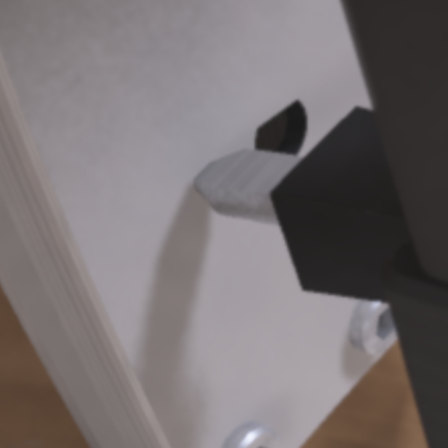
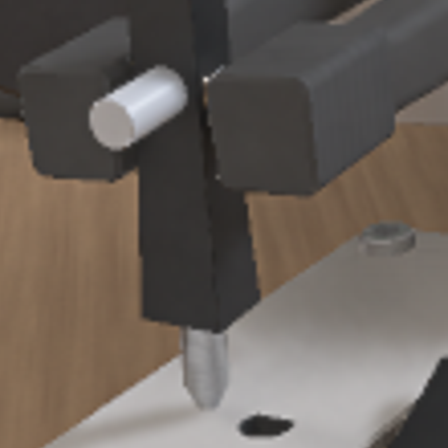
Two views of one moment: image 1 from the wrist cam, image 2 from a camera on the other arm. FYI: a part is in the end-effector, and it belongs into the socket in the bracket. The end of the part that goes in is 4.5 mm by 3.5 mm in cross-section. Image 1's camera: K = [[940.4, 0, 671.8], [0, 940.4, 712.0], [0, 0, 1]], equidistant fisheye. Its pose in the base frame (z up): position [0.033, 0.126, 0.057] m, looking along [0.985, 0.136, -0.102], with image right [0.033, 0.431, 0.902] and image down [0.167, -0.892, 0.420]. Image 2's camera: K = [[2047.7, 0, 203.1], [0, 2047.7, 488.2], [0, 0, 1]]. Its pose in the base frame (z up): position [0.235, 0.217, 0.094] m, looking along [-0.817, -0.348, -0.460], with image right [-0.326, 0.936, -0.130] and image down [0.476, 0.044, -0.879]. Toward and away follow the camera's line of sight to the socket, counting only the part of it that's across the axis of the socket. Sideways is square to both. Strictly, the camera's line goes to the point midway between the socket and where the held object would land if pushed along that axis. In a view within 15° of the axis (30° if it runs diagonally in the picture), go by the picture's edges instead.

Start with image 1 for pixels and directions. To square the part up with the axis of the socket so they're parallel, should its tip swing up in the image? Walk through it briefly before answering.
Tip at (203, 177)
10 mm back along its center line: (329, 197)
If it were straight, that would be at (322, 204)
The difference has a component of 7.9 px up in the image
At about 17.01 px/mm, that's 7.9 / 17.01 = 0.5 mm
Its rear end leans asin(0.5 / 10) = 3° that way, so its tip points down in the image
Final answer: Yes
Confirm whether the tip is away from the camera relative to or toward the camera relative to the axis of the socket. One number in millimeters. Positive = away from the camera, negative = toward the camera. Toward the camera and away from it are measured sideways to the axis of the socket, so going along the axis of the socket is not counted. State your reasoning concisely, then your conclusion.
Image 1: tip at (203, 177), socket at (281, 133)
Image 2: tip at (208, 404), socket at (266, 425)
Let g be the gap along the axis, d the offset away from image 1's camera, and s the offset downward in image 1
s ≈ 3.9 mm
In image 1 it looks -4.2 mm out along the axis: 0.76 g + 0.65 d - 0.02 s = -4.2
In image 2 it looks 2.6 mm out along the axis: 0.9 g - 0.43 d - 0.09 s = 2.6
Solving: g = 0.2 mm, d = -6.5 mm
Final answer: -6.5
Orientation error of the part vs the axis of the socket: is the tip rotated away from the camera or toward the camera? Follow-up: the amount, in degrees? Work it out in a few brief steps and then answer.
If it were straight, the part would be seen about 46° from end-on
It's seen about 49° from end-on
Its rear end leans 49 - 46 = 3° away from the camera, so its tip points toward the camera
Final answer: 3° toward
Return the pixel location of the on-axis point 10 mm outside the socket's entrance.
(397, 158)
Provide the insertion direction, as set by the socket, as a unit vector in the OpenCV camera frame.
[-0.90, -0.42, 0.10]
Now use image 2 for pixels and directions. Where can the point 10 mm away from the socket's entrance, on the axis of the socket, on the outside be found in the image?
(253, 326)
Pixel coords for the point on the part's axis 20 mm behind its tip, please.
(192, 208)
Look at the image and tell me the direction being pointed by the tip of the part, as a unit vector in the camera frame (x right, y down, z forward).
[0.07, 0.86, 0.50]
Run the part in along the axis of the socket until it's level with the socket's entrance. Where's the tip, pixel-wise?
(208, 407)
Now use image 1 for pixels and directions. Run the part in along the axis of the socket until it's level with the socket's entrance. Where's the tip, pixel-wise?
(201, 176)
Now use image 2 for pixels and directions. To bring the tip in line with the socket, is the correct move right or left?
Right
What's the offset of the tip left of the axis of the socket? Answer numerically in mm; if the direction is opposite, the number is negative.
+5.1
